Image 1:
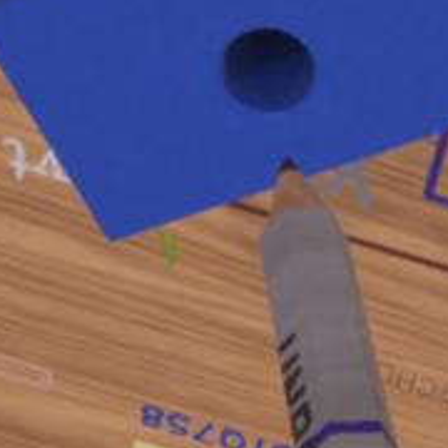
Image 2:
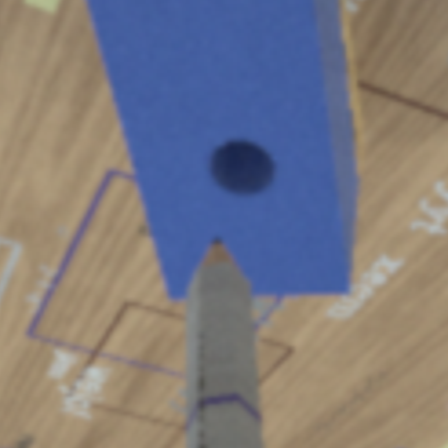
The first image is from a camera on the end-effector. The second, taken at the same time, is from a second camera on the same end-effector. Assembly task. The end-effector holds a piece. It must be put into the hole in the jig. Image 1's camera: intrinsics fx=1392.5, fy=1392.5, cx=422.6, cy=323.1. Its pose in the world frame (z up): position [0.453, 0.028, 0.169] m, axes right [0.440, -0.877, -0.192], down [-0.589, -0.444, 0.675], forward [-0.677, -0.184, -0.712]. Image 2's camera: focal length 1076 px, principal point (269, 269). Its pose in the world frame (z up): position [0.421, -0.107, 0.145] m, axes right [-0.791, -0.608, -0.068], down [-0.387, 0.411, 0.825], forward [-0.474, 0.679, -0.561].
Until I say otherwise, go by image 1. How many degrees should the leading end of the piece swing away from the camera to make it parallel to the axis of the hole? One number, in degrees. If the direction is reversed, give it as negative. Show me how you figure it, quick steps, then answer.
Leading end at (286, 161)
30 mm back along its center line: (324, 339)
If it were straight, that would be at (275, 314)
The difference has a component of 24.0 px away from the camera
At about 7.41 px/mm, that's 24.0 / 7.41 = 3.2 mm
Its tail end leans asin(3.2 / 30) = 6° that way, so its leading end points towards the camera
=> 6
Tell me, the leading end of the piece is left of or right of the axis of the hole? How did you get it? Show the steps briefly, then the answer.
Leading end at (286, 161), hole at (267, 73)
Gap along the axis ≈ 25.2 mm
Pushed straight in, it lands at (293, 61)
Its miss has a component of 24.9 px right
Scale that way ≈ 7.44 px/mm
Offset = 24.9 / 7.44 = 3.3 mm
=> right
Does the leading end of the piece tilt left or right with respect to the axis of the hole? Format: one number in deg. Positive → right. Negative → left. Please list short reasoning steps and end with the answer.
Leading end at (286, 161)
30 mm back along its center line: (324, 339)
If it were straight, that would be at (275, 314)
The difference has a component of 51.2 px right
At about 9.54 px/mm, that's 51.2 / 9.54 = 5.4 mm
Its tail end leans asin(5.4 / 30) = 10° that way, so its leading end points left
=> -10
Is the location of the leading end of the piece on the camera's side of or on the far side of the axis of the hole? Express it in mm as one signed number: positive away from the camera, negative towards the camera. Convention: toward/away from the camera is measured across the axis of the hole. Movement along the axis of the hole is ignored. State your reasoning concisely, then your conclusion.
Image 1: leading end at (286, 161), hole at (267, 73)
Image 2: leading end at (217, 240), hole at (241, 170)
Let g be the gap along the axis, d the offset away from image 1's camera, and s the offset to the right in image 1
s ≈ 3.3 mm
In image 1 it looks 10.1 mm out along the axis: 0.48 g + 0.88 d - 0.02 s = 10.1
In image 2 it looks -1.7 mm across the axis (right is positive): 0.99 d + 0.16 s = -1.7
Solving: g = 25.3 mm, d = -2.3 mm
=> -2.3
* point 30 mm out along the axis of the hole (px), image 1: (255, 195)
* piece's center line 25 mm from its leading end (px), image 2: (220, 329)
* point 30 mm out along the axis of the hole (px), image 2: (219, 276)
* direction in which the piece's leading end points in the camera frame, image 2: [-0.06, -0.56, 0.83]
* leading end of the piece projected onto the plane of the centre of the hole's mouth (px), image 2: (236, 153)
